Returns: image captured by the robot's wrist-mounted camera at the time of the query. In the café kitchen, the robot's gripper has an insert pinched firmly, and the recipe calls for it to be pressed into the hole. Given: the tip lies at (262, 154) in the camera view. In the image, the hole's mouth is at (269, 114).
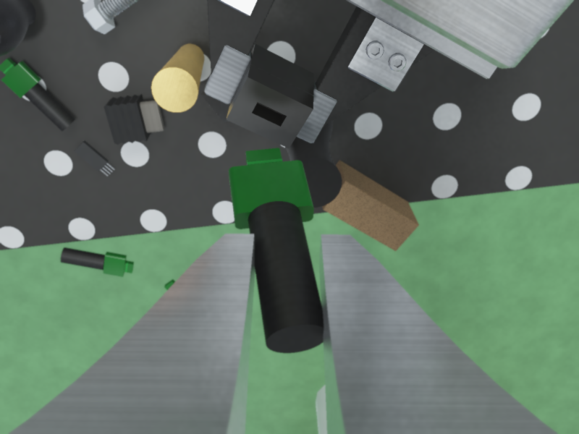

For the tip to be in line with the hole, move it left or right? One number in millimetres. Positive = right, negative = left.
0
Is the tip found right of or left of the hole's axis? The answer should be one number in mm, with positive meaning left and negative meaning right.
0
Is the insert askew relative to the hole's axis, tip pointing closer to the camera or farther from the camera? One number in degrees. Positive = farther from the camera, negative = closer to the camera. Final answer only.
-8
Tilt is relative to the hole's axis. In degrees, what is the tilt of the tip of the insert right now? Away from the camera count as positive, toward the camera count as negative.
-8°
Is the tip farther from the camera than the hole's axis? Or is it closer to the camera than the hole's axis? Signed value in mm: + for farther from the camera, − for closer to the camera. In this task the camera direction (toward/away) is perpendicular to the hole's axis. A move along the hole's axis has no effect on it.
4
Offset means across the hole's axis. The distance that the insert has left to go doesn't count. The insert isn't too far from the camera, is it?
Yes, it is.
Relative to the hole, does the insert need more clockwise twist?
Yes.
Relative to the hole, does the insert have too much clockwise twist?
No.
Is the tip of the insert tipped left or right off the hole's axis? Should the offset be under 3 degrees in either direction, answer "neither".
left
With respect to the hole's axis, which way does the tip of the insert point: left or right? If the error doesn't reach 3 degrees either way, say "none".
left
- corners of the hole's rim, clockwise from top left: (257, 102), (286, 116), (280, 126), (251, 112)
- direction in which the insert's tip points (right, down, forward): [-0.16, -0.76, 0.64]
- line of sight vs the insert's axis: 44 degrees
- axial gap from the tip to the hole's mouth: 16 mm
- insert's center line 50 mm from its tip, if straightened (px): (243, 288)
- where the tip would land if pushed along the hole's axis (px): (267, 124)
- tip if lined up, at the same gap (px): (265, 143)
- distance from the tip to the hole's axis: 4 mm
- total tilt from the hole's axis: 15 degrees
